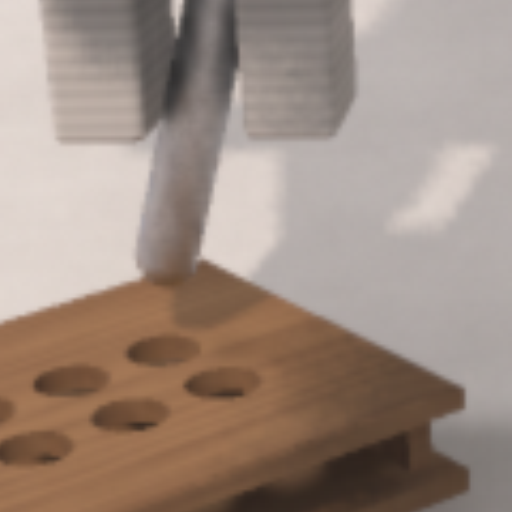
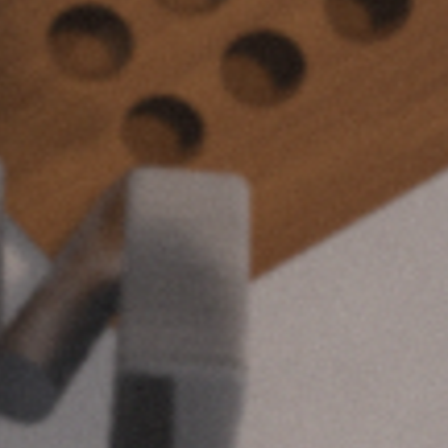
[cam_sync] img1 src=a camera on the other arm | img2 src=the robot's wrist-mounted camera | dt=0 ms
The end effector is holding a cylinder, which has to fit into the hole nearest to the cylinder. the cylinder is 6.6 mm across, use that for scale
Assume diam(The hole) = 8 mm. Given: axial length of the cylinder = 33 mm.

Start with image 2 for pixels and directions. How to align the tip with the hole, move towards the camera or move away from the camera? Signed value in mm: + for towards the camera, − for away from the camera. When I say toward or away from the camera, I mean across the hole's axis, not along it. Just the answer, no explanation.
1.9

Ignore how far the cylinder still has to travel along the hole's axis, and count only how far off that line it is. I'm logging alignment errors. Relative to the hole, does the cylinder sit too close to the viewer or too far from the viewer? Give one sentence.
It sits too far from the viewer.

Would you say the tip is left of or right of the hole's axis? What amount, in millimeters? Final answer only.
Left, 0.3 mm

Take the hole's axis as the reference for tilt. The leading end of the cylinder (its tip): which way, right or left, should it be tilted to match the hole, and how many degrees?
Left, 17°

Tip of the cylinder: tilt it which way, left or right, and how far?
17° to the left

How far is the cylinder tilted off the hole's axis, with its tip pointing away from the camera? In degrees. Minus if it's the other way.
1
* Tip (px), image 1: (161, 283)
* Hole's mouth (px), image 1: (163, 350)
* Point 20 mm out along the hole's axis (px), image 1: (141, 166)
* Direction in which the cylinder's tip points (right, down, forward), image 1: [-0.27, 0.79, 0.55]
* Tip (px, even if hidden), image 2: (156, 185)
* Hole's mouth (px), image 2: (162, 132)
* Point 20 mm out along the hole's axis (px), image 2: (157, 246)
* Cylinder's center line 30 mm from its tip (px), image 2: (31, 365)
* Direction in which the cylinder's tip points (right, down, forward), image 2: [0.32, -0.52, 0.79]
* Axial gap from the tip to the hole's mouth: 6.7 mm
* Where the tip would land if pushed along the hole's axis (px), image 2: (158, 149)
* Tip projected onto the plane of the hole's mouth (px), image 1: (168, 343)
